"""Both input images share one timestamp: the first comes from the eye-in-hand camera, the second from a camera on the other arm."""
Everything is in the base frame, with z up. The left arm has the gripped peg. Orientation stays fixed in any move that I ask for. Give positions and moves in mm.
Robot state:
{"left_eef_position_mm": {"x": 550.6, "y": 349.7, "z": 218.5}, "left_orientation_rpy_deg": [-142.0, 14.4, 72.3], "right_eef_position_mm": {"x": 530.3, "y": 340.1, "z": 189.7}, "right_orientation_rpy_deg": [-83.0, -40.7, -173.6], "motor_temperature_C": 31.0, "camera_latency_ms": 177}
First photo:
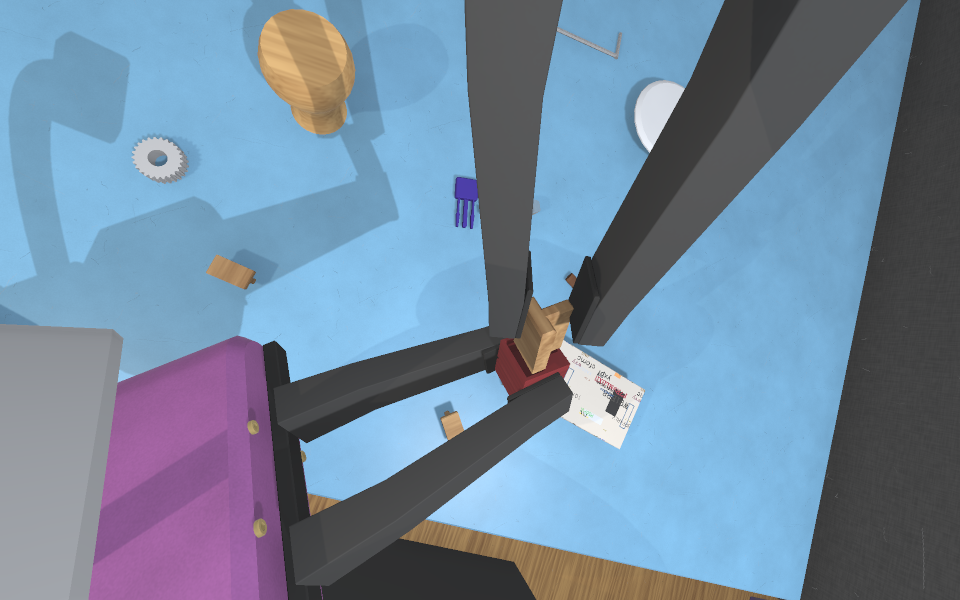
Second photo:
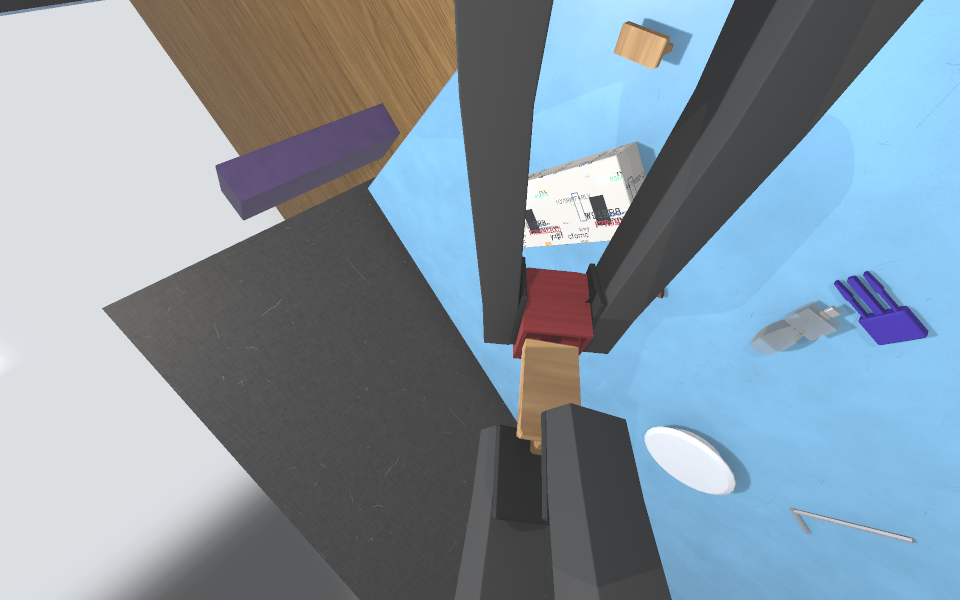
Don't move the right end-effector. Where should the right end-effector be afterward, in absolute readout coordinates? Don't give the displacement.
{"x": 530.3, "y": 340.1, "z": 189.7}
